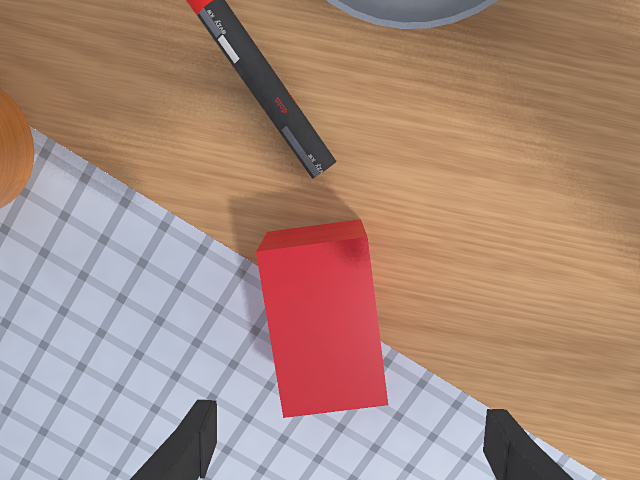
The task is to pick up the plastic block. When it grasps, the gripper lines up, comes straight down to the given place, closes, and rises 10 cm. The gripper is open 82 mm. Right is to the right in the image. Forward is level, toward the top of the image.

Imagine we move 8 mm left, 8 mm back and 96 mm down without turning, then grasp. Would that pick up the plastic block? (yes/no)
no
